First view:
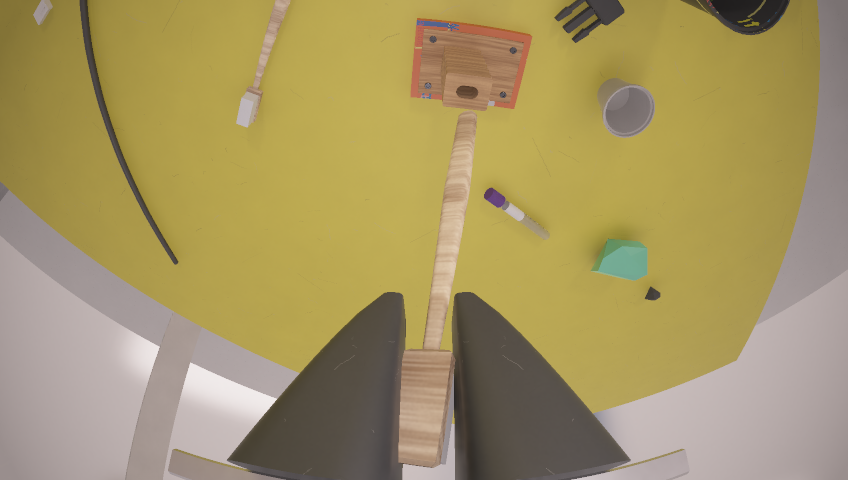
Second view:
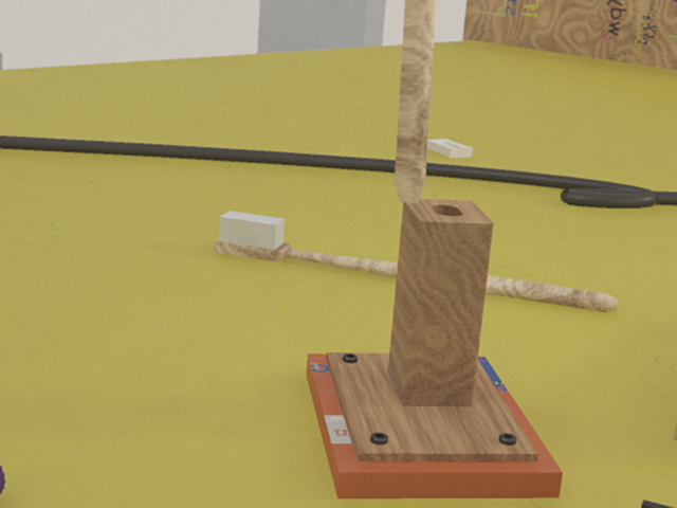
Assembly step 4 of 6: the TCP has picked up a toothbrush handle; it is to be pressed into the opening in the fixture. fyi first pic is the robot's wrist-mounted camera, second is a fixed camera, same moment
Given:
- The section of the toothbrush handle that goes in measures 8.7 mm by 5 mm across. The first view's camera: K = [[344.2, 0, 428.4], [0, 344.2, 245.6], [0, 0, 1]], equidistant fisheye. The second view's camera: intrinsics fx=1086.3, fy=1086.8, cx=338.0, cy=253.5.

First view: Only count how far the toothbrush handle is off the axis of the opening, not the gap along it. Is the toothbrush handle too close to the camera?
No.
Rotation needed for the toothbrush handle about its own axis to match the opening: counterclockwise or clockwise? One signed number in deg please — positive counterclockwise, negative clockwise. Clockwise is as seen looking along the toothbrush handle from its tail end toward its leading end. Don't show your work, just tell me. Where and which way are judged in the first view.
-21
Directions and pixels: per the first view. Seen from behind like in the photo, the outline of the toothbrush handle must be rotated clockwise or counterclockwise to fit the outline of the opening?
clockwise
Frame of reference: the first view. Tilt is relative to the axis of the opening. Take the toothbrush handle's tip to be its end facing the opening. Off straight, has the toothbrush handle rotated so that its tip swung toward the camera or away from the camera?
Away from the camera
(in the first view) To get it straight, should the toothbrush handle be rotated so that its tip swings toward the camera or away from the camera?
Toward the camera
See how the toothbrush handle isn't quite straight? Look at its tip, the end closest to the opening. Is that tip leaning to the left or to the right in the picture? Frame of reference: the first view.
Right
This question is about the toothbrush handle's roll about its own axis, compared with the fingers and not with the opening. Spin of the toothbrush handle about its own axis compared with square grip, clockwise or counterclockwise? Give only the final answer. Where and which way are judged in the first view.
Counterclockwise
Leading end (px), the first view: (468, 113)
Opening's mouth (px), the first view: (467, 92)
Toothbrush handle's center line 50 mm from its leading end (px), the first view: (459, 175)
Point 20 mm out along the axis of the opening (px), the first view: (471, 111)
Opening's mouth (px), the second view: (447, 210)
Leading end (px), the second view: (408, 202)
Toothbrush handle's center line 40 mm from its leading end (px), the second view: (419, 25)
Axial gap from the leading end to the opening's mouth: 2.2 mm
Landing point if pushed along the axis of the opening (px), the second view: (407, 211)
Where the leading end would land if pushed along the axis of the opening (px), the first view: (467, 111)
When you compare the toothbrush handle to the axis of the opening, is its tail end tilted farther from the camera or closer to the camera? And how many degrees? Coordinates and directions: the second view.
Farther, 8°
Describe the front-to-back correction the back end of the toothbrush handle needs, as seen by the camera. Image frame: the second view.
Leaning toward the camera
